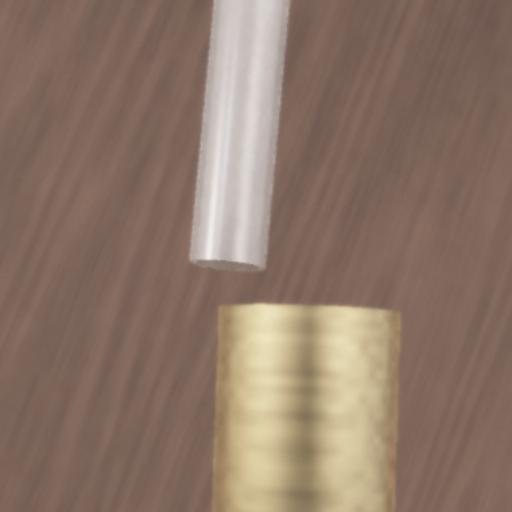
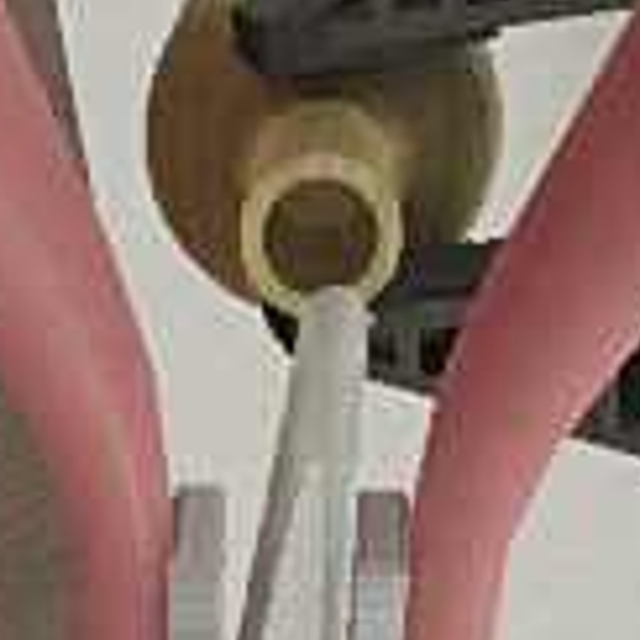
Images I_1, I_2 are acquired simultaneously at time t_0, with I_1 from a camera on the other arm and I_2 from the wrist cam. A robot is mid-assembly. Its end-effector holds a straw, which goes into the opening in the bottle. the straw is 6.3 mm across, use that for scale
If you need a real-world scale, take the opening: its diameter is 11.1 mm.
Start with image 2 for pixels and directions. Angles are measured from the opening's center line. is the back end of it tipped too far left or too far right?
left
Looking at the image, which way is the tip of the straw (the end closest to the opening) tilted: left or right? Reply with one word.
right
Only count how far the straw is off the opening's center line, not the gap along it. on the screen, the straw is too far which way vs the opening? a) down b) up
a
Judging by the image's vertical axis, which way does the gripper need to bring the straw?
Up
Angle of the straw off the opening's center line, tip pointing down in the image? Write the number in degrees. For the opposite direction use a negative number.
+3
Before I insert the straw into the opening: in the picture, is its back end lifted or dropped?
Lifted
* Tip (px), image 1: (227, 265)
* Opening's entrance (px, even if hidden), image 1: (309, 310)
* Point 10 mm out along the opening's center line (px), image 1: (313, 192)
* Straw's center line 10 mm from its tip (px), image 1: (238, 147)
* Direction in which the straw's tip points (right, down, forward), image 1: [-0.09, 1.00, -0.05]
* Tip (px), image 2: (335, 320)
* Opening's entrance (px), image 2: (320, 238)
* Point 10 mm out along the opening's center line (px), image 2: (319, 262)
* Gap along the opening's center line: 3 mm
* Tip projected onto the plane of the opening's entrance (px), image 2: (335, 311)
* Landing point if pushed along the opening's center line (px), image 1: (226, 307)
